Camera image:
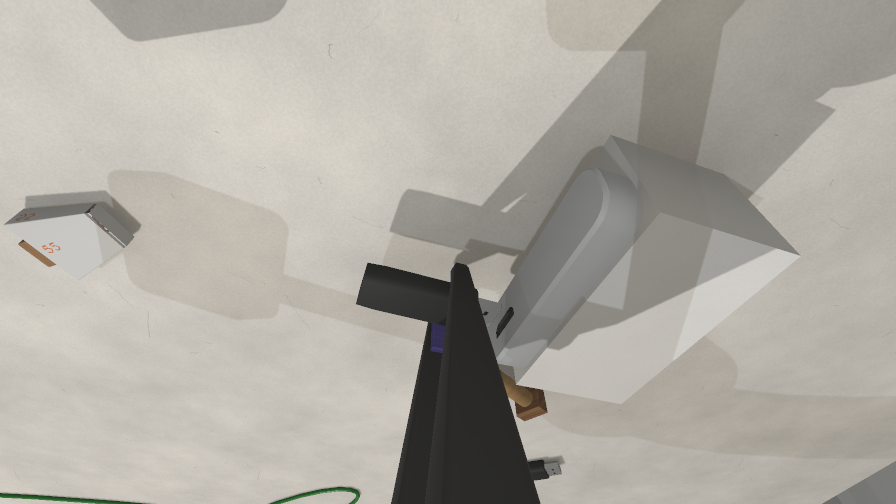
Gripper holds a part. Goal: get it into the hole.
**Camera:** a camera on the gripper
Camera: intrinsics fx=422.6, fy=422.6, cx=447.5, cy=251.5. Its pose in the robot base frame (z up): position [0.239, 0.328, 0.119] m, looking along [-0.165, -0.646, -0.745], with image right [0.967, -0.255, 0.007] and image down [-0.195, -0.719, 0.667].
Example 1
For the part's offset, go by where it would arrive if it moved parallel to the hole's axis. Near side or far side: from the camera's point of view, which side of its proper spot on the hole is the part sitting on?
Far side
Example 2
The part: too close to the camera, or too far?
Too far
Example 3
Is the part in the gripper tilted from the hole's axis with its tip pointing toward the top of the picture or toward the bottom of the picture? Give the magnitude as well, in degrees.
Down, 1°
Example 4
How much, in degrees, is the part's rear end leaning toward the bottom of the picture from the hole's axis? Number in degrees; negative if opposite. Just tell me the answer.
-1
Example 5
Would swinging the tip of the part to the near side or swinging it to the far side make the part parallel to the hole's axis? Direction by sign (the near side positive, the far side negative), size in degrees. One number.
-1
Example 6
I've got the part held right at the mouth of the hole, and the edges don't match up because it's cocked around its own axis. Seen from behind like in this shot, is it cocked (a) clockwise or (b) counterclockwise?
a
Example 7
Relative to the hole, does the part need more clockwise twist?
No.
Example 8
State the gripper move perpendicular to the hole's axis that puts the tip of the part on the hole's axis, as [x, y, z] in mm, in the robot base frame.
[0.9, 1.3, 2.9]
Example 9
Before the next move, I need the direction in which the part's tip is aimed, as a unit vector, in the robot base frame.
[0.83, -0.55, 0.03]
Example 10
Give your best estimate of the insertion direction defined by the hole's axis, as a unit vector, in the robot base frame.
[0.83, -0.56, 0.00]
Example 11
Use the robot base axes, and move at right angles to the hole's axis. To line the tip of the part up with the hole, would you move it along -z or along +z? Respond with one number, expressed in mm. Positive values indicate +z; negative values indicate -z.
2.9
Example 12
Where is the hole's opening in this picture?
x=504, y=321
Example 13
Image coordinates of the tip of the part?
x=493, y=315
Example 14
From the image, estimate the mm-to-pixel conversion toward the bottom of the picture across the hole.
2.9
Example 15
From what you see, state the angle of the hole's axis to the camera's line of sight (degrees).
68°
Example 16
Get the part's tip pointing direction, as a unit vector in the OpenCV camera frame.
[0.95, 0.25, 0.20]
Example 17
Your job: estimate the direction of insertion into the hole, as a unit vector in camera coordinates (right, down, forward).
[0.95, 0.24, 0.22]
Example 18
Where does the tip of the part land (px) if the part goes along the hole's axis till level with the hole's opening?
x=501, y=317
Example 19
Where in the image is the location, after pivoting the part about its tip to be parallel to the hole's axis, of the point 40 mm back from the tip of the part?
x=380, y=290
